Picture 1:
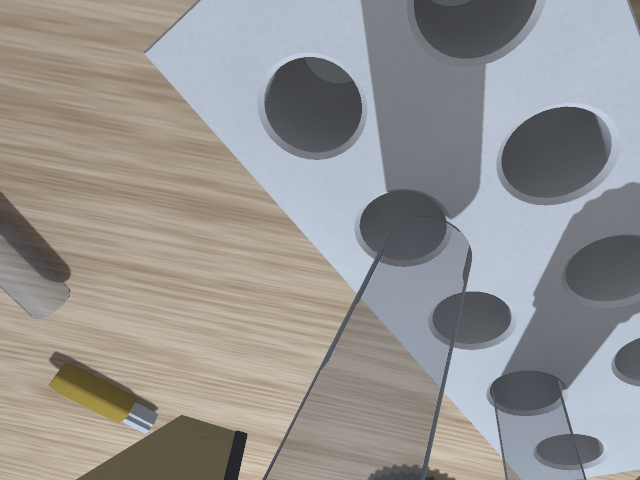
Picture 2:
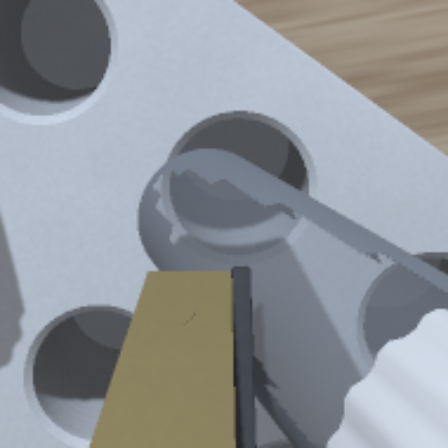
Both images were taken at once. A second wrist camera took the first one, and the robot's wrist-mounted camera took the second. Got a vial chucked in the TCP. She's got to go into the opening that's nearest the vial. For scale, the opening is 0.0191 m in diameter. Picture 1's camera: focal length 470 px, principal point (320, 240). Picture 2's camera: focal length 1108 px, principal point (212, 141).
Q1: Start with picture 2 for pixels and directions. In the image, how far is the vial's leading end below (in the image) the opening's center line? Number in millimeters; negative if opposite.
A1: +2
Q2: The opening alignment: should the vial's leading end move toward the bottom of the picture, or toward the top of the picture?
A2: up
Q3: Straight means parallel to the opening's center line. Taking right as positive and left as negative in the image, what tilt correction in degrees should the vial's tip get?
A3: 13.6°
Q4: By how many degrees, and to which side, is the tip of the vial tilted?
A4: 13.6° to the left
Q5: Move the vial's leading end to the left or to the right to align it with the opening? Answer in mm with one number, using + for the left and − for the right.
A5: -5
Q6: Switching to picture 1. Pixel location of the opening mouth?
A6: (402, 230)
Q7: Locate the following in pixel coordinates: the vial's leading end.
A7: (427, 251)
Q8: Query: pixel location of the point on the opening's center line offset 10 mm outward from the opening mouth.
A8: (401, 259)
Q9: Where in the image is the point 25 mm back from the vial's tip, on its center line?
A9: (398, 332)
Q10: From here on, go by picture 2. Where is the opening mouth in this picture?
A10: (239, 188)
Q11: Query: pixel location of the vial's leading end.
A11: (204, 215)
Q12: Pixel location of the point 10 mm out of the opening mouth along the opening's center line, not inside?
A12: (241, 202)
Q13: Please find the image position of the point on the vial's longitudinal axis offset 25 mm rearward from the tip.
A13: (256, 261)
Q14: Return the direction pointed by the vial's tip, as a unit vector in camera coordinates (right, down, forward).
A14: [-0.23, -0.13, 0.96]
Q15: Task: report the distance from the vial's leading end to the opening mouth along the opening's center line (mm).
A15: 7
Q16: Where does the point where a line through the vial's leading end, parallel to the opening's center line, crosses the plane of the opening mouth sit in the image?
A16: (204, 204)
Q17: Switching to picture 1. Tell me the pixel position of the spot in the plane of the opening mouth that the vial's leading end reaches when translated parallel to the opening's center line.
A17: (426, 230)
